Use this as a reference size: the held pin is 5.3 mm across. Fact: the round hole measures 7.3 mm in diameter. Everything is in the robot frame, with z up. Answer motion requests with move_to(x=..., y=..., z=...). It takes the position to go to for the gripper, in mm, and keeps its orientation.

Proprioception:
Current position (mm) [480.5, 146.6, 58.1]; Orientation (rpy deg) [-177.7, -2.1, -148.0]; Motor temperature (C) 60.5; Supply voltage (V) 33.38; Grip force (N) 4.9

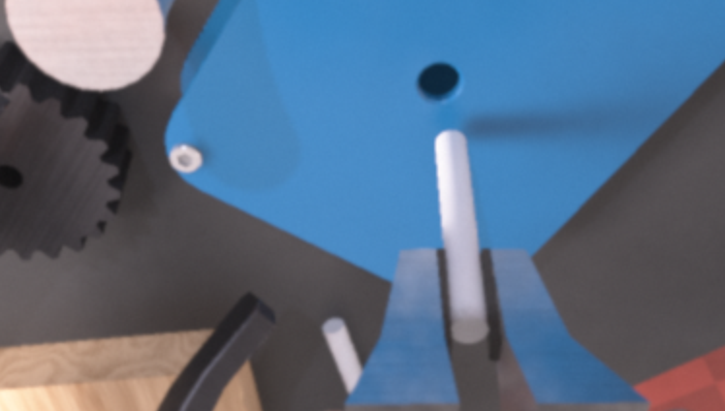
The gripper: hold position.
move_to(x=480.5, y=146.6, z=58.1)
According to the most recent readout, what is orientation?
[-177.7, -2.1, -148.0]
